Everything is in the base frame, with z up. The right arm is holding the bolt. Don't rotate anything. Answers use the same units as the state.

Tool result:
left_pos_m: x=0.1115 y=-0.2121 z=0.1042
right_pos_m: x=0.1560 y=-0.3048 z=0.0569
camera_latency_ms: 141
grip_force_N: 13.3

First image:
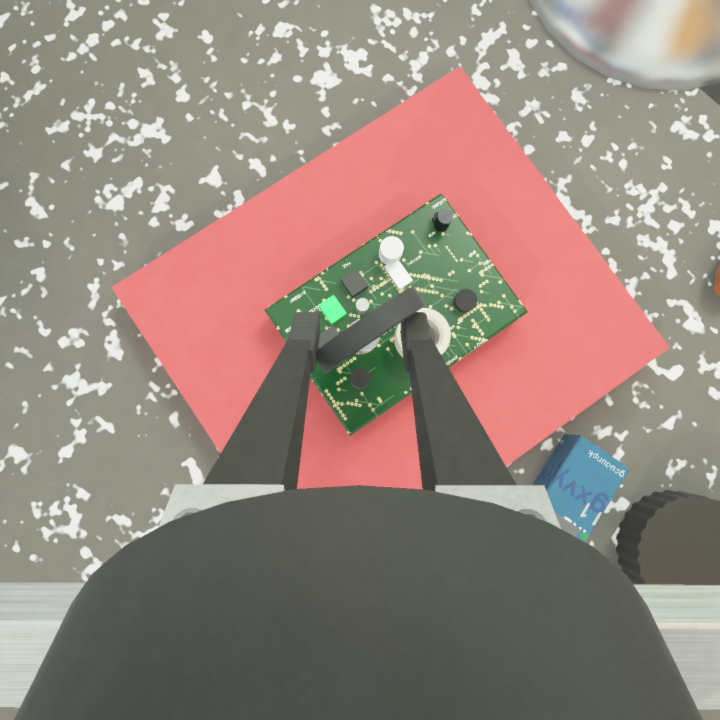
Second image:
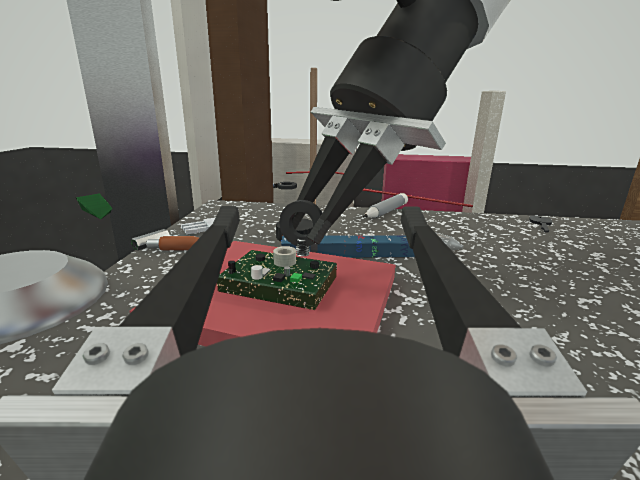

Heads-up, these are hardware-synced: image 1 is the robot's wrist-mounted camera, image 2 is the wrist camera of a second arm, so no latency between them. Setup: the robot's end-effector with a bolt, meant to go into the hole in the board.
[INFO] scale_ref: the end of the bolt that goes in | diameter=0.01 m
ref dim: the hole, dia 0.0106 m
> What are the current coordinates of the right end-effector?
x=0.1560 y=-0.3048 z=0.0569
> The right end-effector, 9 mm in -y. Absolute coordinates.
x=0.1560 y=-0.3138 z=0.0569
